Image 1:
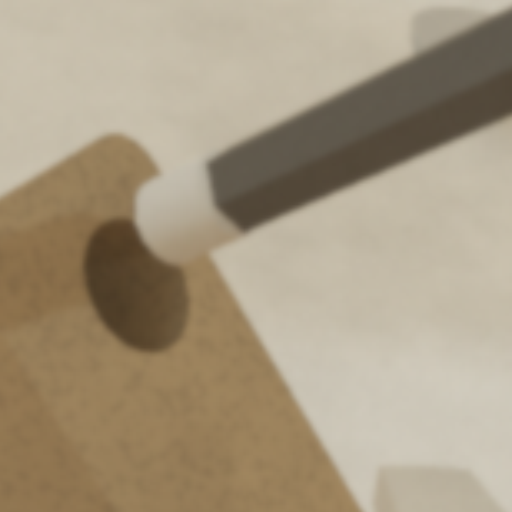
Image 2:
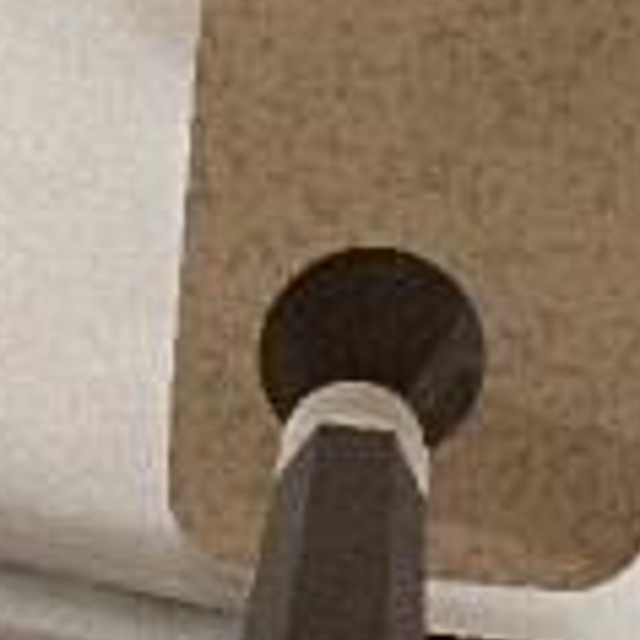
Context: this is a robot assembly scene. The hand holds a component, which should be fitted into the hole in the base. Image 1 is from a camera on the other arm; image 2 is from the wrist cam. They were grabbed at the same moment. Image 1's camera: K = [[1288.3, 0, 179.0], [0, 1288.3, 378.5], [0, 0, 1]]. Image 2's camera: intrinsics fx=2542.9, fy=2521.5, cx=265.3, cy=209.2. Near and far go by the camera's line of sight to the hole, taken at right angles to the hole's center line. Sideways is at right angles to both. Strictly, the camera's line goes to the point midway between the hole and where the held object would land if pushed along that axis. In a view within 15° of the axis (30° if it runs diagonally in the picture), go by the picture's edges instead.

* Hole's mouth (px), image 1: (138, 285)
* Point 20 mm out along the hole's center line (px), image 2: (378, 428)

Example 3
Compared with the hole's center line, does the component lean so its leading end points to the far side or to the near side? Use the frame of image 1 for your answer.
Near side

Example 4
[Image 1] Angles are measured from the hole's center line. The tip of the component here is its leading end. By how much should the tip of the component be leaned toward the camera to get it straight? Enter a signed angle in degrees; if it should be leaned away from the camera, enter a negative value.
-3°

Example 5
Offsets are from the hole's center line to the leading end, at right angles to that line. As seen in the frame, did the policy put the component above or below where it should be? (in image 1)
Above

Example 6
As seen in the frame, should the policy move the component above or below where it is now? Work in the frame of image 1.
Below
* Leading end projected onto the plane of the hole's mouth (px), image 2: (352, 421)
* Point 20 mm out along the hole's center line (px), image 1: (260, 228)
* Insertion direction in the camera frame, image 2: [0.02, -0.18, 0.98]
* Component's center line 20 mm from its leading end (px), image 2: (346, 523)
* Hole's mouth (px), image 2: (371, 357)
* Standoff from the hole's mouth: 7.0 mm
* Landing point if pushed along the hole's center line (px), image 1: (121, 245)
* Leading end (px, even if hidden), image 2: (353, 446)
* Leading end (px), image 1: (161, 225)
